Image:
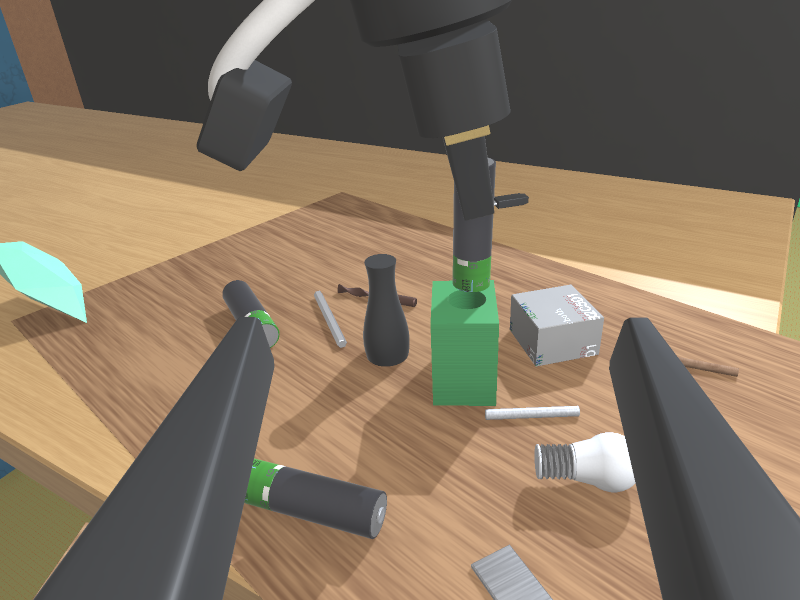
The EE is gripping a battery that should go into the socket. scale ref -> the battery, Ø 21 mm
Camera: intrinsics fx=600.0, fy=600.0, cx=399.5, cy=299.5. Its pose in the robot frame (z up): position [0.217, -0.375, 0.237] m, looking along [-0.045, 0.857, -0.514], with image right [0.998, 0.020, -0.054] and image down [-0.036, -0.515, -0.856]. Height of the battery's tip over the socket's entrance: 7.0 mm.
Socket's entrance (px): (466, 299)
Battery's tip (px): (471, 283)
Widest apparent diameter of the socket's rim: 39 px
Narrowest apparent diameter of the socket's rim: 20 px
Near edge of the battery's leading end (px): (471, 292)
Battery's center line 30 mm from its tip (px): (472, 234)
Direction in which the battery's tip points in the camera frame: [0.03, 0.87, 0.50]
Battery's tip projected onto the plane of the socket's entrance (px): (471, 294)
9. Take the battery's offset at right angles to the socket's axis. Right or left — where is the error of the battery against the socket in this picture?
Right
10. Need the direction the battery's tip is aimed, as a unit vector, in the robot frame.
[-0.02, -0.02, -1.00]
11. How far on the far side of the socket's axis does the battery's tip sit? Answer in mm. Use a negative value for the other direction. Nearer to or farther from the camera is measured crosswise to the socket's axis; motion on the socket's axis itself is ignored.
+5.1
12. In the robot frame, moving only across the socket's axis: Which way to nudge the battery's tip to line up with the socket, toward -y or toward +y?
-y
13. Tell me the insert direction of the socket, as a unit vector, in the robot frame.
[0.00, 0.00, -1.00]
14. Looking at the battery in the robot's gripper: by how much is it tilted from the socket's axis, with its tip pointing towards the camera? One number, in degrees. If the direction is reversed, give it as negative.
+1.4
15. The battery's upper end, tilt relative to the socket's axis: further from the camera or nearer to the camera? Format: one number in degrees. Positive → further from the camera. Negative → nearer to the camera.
+1.4
